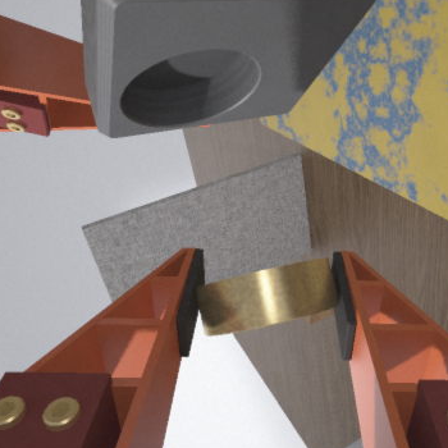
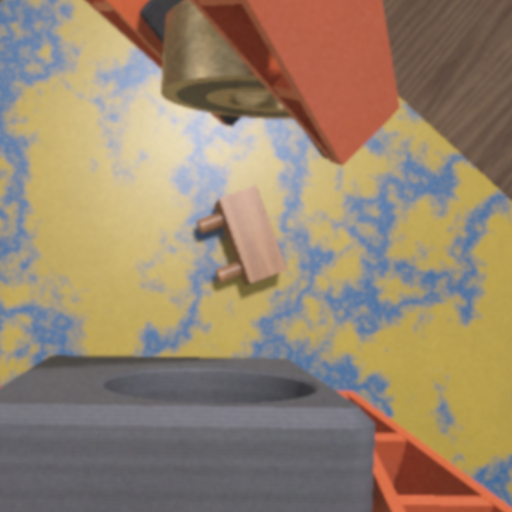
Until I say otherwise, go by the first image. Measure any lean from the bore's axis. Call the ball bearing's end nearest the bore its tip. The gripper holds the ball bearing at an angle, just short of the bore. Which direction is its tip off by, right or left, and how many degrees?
Right, 5 degrees

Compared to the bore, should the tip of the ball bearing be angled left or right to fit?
Left.

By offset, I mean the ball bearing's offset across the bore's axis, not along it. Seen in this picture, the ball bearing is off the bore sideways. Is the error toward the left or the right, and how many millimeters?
Toward the right, 3 mm

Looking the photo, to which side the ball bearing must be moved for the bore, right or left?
Left

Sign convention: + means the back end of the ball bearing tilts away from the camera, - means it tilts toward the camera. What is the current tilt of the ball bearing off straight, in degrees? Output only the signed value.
+2

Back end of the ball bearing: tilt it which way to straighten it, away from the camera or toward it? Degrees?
Toward the camera, 2°

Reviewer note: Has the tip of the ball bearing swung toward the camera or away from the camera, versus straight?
The tip has swung 2° toward the camera.

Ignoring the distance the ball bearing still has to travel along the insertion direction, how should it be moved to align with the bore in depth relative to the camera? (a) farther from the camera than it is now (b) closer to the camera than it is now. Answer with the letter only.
b

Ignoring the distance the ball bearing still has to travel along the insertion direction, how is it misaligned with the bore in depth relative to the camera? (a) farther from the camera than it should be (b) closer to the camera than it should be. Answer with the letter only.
a

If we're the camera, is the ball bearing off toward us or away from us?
away from us
